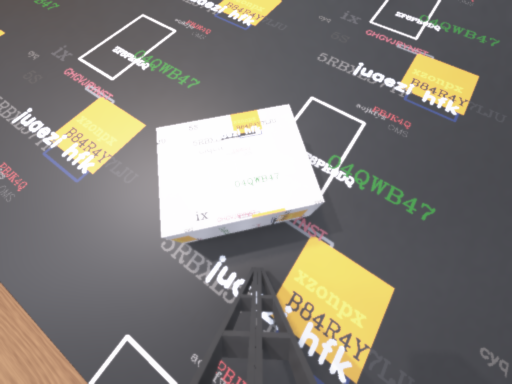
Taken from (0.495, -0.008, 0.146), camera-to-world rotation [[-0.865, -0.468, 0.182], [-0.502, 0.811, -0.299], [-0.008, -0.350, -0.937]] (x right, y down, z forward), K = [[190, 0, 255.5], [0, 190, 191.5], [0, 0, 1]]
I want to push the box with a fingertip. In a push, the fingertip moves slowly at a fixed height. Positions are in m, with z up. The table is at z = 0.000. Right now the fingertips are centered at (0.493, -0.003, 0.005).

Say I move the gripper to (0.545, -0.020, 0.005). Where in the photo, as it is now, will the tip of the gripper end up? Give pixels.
(209, 212)

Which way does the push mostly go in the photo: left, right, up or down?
up

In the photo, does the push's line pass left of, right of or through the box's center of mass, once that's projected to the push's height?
Left of it

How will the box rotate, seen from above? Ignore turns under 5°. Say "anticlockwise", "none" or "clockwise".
clockwise

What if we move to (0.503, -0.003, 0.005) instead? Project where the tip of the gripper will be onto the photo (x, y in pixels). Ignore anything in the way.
(243, 262)

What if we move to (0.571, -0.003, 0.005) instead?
(167, 215)

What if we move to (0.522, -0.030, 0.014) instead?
(240, 213)

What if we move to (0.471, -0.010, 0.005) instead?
(289, 279)

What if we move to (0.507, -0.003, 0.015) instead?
(237, 259)

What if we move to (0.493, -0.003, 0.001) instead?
(257, 271)
